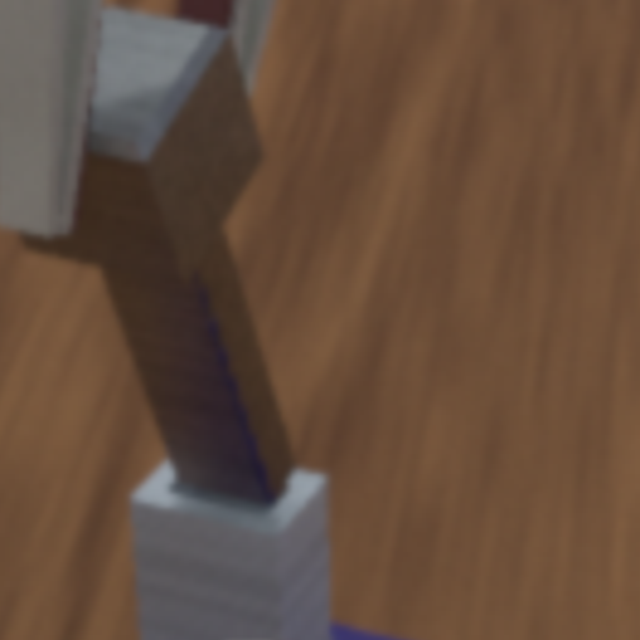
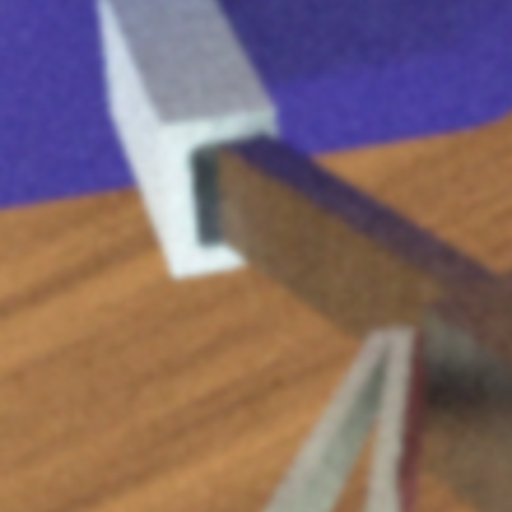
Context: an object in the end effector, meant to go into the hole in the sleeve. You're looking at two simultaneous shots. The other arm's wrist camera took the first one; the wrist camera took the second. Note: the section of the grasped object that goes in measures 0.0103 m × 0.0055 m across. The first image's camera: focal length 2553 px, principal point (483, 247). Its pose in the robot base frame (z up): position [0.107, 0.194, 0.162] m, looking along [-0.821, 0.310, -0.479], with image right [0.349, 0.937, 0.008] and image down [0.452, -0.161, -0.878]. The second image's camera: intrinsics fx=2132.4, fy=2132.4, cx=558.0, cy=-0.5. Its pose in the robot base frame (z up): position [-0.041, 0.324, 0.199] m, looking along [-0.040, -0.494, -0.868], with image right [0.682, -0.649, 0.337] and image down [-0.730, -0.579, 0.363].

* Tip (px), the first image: (236, 473)
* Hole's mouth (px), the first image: (229, 487)
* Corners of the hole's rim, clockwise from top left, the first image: (192, 459), (294, 484), (267, 517), (163, 491)
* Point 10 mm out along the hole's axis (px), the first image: (224, 393)
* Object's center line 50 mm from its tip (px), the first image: (101, 69)
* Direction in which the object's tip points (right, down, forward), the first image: [0.13, 0.67, 0.73]
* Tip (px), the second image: (245, 189)
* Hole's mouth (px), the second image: (224, 193)
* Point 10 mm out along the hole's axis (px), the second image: (248, 246)
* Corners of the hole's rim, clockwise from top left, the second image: (187, 146), (251, 135), (260, 239), (197, 251)
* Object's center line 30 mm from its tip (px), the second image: (456, 328)
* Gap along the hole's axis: 2.8 mm
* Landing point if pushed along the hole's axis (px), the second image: (238, 175)
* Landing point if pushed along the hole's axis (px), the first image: (237, 499)
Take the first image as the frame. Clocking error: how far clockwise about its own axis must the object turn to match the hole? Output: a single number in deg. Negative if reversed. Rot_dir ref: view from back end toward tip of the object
-1
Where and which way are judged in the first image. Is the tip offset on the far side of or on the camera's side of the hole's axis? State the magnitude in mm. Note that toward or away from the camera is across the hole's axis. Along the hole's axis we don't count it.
Camera's side, 2.0 mm
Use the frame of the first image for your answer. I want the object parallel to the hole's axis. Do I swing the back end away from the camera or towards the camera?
Away
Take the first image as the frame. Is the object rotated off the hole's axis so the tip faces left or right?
Right
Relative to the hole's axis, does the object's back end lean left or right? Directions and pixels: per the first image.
Left
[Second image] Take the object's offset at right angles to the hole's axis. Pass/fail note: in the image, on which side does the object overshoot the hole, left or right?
Right
